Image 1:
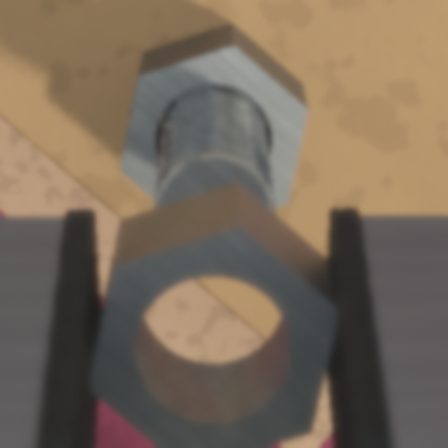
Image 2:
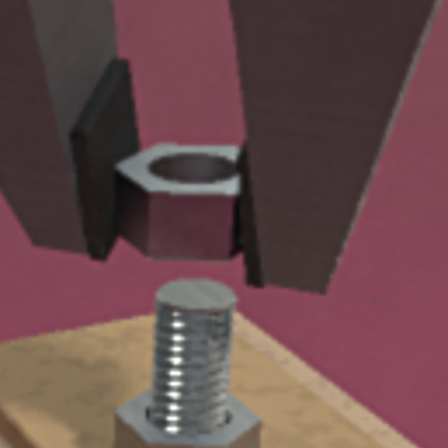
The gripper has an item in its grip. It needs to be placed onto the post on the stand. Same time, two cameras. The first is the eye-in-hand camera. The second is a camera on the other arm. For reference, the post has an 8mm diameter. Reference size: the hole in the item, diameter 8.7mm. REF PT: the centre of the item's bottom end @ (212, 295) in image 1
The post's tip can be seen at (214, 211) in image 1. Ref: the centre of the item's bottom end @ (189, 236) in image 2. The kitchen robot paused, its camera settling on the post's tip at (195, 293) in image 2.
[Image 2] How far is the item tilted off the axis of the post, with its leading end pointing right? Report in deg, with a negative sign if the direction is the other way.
0

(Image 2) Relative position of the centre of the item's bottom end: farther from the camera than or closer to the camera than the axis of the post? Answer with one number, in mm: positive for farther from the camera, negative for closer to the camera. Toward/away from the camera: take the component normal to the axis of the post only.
-2.3

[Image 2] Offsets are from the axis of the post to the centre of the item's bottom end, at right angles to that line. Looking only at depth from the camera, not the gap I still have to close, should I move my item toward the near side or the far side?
Toward the far side.
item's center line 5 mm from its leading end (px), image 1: (213, 335)
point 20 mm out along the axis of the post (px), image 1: (216, 364)
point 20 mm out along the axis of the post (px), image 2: (208, 95)
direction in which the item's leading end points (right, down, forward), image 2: [0.04, 0.87, 0.49]
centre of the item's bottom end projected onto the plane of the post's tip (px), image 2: (185, 302)
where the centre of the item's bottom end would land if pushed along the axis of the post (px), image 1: (212, 247)
